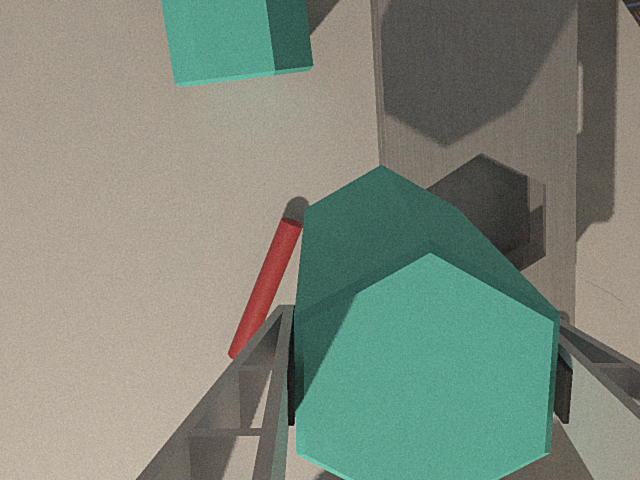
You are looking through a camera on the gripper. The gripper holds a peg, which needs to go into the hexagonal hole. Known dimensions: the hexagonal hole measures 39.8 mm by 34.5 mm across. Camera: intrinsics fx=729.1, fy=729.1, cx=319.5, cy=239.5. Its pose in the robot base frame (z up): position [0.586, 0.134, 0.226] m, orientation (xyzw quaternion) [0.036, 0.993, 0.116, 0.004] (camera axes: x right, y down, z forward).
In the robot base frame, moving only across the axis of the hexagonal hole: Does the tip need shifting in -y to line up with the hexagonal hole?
no
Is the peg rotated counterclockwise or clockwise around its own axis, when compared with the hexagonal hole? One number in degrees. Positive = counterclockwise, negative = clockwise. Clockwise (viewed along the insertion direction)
-4
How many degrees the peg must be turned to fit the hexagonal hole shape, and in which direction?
4° counterclockwise
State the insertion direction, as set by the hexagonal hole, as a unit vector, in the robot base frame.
[0.00, 0.00, -1.00]
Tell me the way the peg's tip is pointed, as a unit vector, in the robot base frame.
[0.00, 0.00, -1.00]
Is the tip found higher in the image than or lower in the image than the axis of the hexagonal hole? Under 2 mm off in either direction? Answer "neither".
neither
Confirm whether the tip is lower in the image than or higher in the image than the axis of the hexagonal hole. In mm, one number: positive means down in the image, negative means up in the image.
-2
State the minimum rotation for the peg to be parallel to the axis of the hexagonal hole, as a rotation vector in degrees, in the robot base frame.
[0, 0, 0]
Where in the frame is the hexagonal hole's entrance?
[482, 225]
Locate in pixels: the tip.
[379, 249]
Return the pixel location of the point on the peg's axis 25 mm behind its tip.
[390, 280]
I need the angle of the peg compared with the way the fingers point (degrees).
0
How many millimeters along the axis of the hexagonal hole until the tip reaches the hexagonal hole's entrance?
33 mm
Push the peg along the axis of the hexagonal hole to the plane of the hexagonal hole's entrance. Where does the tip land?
[370, 219]
